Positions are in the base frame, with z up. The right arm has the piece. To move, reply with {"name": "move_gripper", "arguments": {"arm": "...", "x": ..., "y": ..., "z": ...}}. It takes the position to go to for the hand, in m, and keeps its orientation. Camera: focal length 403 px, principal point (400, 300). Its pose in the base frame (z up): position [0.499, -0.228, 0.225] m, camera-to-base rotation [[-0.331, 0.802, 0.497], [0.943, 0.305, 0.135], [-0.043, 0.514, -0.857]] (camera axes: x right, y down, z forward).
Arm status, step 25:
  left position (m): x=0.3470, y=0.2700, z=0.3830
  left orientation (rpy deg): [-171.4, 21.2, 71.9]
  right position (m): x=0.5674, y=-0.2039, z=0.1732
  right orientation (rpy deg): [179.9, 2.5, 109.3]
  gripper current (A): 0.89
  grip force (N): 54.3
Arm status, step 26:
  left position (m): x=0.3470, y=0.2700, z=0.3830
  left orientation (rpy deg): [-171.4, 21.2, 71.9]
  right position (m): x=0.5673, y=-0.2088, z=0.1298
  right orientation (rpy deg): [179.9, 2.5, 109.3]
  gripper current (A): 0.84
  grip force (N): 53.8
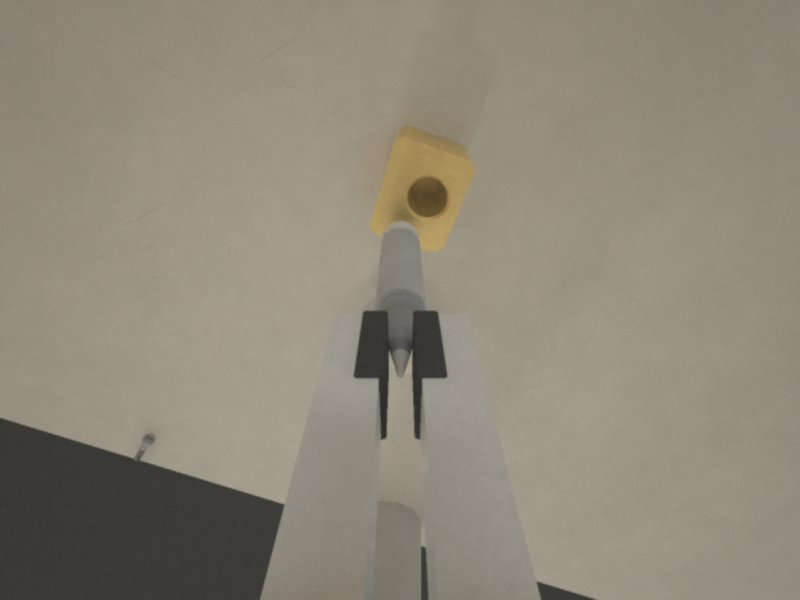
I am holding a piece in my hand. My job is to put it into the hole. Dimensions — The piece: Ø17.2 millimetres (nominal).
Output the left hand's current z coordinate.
0.3830

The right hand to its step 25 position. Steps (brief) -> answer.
Now at x=0.5673, y=-0.2088, z=0.1298
Move by x=0.0001, y=0.0049, z=0.0434
x: 0.5673 + 0.0001 = 0.5674
y: -0.2088 + 0.0049 = -0.2039
z: 0.1298 + 0.0434 = 0.1732
Answer: {"name": "move_gripper", "arguments": {"arm": "right", "x": 0.5674, "y": -0.2039, "z": 0.1732}}

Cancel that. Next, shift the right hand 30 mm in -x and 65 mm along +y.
{"name": "move_gripper", "arguments": {"arm": "right", "x": 0.5373, "y": -0.1438, "z": 0.1298}}
